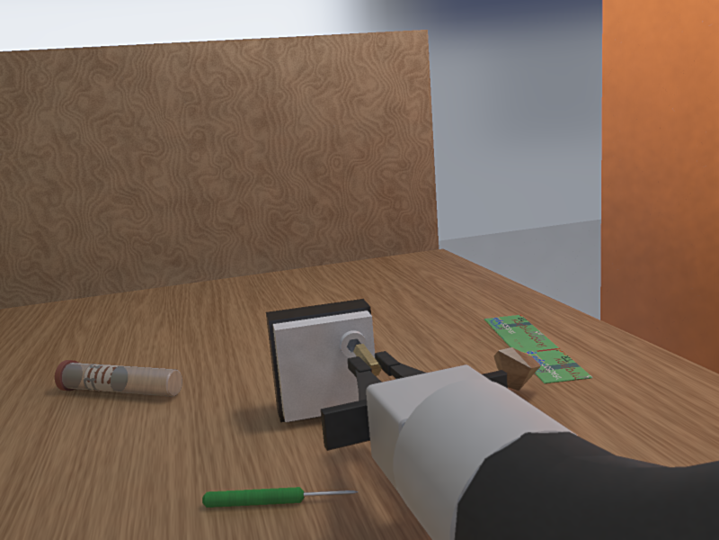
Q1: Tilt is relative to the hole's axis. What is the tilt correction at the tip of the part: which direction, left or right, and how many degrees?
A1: Right, 2.3°

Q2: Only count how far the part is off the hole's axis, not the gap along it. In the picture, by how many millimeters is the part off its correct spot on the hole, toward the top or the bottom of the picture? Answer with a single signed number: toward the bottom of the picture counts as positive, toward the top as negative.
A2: -3.1 mm

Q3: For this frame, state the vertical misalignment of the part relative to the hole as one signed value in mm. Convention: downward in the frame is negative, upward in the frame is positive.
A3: +3.1 mm

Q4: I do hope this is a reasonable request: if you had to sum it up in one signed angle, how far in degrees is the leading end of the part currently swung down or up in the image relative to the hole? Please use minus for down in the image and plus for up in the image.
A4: +2.4°

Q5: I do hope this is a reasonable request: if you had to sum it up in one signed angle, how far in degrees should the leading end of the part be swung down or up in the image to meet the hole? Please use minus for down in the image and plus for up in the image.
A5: -2.4°

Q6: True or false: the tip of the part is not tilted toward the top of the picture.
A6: False
